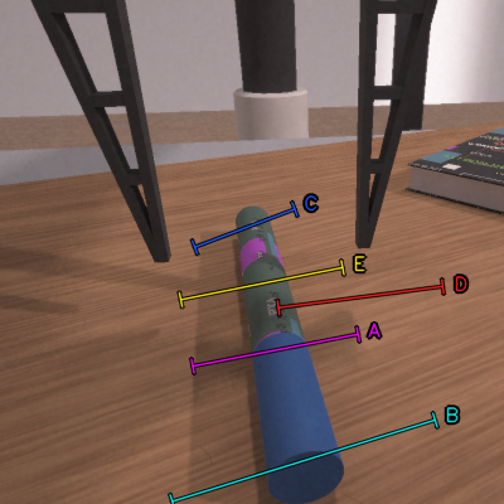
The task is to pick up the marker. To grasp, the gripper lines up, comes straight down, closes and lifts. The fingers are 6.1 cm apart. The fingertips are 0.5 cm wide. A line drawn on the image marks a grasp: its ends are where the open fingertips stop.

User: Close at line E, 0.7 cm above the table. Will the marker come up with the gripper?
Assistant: Yes.
